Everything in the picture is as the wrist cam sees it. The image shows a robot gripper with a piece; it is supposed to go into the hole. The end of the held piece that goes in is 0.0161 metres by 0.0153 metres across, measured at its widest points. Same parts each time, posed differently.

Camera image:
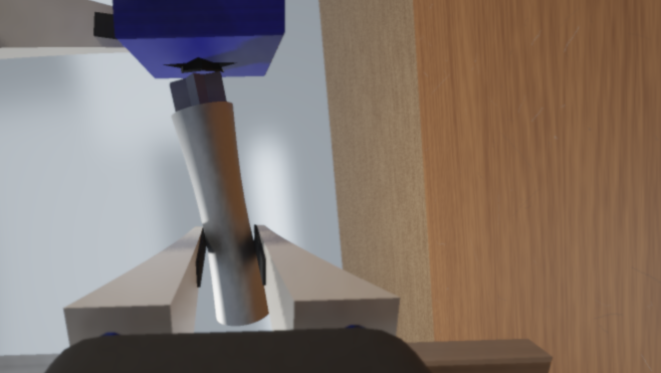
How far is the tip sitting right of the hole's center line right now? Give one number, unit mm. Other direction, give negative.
-1.8
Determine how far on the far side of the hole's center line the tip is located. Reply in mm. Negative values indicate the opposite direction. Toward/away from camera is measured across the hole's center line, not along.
3.5
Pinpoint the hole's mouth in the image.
(200, 66)

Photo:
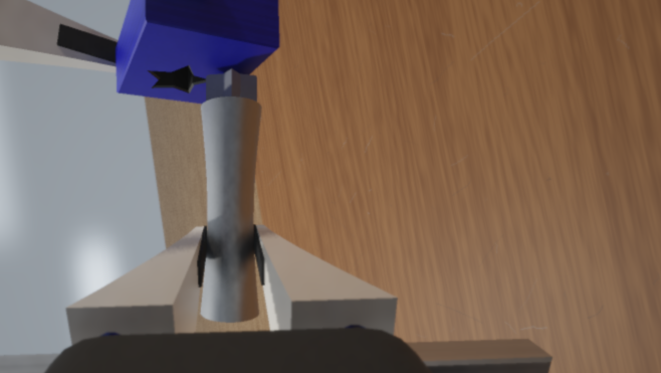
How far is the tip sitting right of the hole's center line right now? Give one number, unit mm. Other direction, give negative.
17.4
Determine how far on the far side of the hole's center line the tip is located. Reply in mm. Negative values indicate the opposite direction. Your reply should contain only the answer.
-5.3
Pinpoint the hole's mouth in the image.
(178, 80)

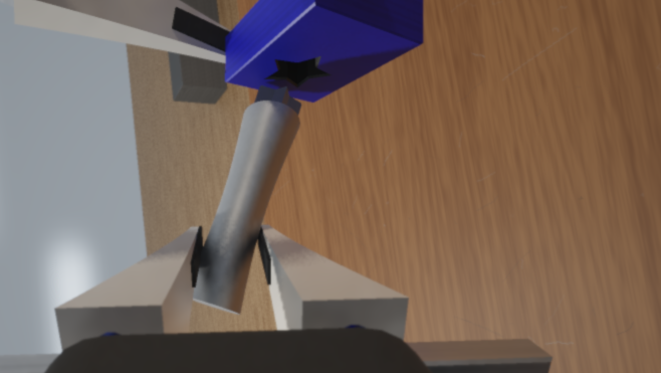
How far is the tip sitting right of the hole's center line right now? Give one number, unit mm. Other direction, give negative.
-6.1
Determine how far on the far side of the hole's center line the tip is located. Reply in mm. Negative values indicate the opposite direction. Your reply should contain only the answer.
11.5
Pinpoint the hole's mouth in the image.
(297, 72)

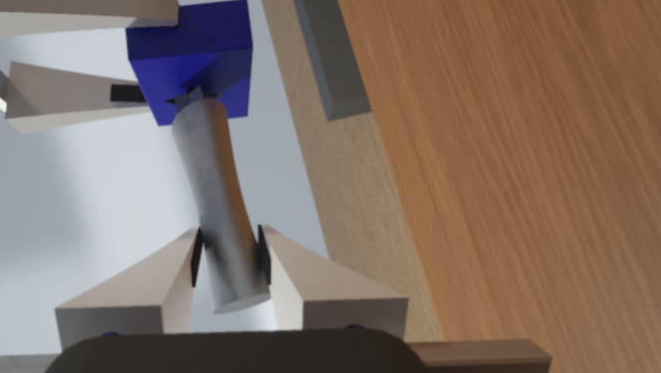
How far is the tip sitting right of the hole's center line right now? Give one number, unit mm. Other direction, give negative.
-0.4
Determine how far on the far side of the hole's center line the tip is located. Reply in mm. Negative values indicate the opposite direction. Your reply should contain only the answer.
-4.6
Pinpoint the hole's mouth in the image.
(194, 102)

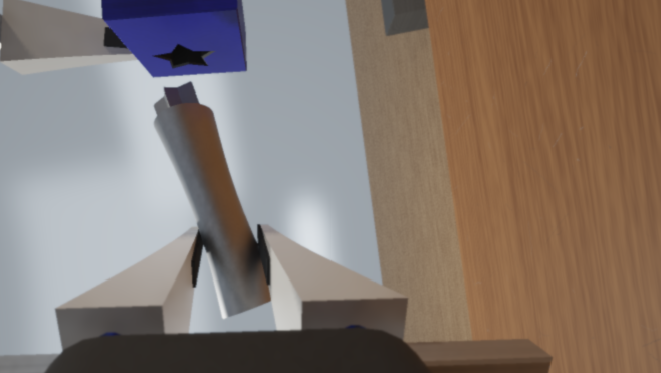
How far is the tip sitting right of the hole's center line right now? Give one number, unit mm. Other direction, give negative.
-4.0
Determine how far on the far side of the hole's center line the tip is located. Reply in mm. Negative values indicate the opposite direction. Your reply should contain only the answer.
-4.1
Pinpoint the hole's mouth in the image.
(185, 57)

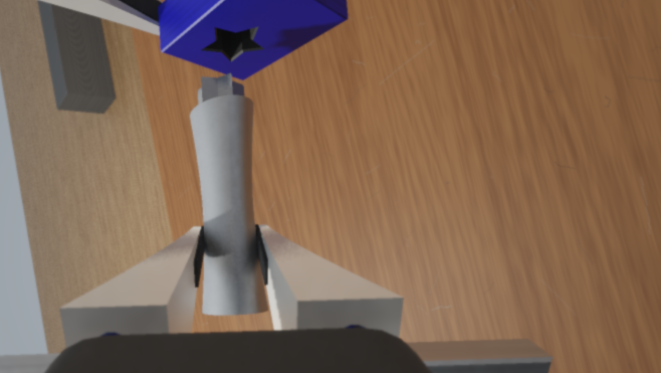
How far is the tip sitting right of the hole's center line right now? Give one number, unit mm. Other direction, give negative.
-5.8
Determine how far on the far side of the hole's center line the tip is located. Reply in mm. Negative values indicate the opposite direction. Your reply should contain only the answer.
1.9
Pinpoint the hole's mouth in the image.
(233, 43)

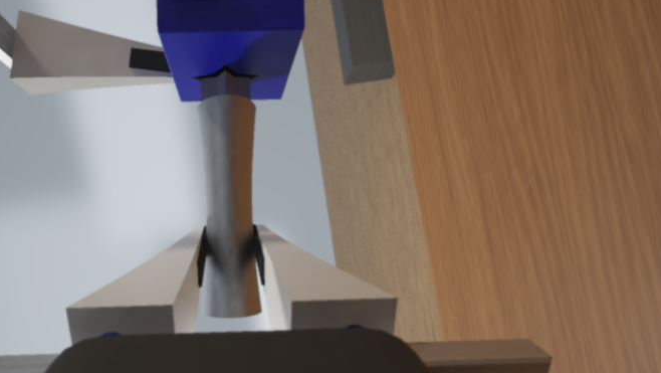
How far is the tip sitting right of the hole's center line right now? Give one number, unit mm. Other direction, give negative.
0.0
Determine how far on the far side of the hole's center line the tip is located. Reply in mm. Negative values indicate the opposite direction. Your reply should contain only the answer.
0.0
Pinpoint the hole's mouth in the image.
(225, 80)

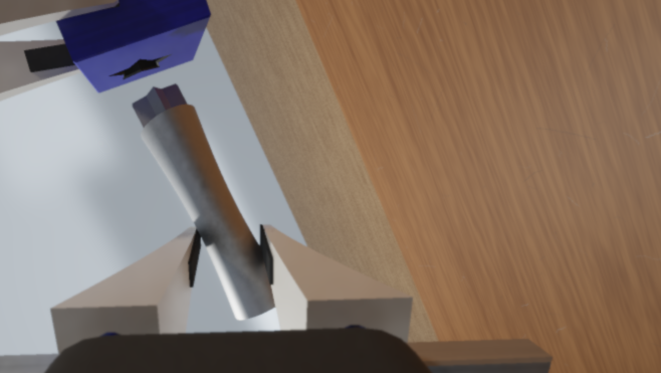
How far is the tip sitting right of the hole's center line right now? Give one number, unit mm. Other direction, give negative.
0.7
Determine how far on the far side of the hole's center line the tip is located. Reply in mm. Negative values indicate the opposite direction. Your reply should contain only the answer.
-6.8
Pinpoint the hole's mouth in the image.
(140, 67)
